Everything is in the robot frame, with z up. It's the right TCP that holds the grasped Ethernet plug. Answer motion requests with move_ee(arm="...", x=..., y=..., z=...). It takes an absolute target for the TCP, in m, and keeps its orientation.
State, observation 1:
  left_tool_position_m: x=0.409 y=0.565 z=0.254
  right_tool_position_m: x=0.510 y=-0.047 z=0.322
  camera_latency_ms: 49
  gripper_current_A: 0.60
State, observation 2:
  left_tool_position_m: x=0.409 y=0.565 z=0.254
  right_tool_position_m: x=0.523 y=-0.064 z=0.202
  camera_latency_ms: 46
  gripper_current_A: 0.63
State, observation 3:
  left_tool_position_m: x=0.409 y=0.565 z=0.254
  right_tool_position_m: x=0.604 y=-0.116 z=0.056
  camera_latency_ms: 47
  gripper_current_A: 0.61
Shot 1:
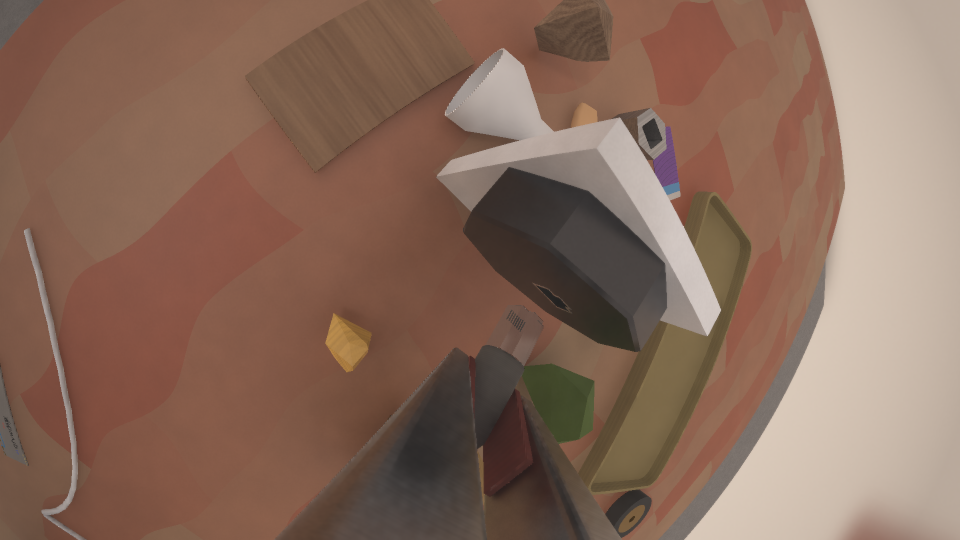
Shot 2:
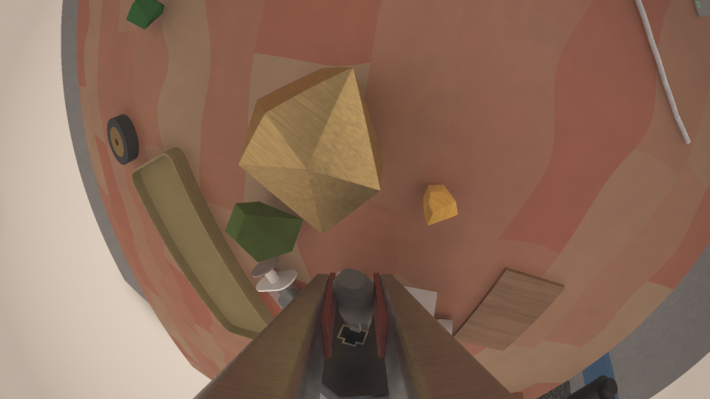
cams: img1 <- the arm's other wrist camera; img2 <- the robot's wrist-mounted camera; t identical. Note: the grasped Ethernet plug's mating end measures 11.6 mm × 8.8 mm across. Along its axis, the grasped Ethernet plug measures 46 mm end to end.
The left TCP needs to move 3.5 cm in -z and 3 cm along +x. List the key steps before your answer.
Now at x=0.409 y=0.565 z=0.254
Move by x=0.030 y=0.000 z=-0.035
x: 0.409 + 0.030 = 0.439
y: 0.565 + 0.000 = 0.565
z: 0.254 - 0.035 = 0.219
Answer: move_ee(arm="left", x=0.439, y=0.565, z=0.219)
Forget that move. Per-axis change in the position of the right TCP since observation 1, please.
x=0.094 y=-0.069 z=-0.266
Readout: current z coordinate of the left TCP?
0.254
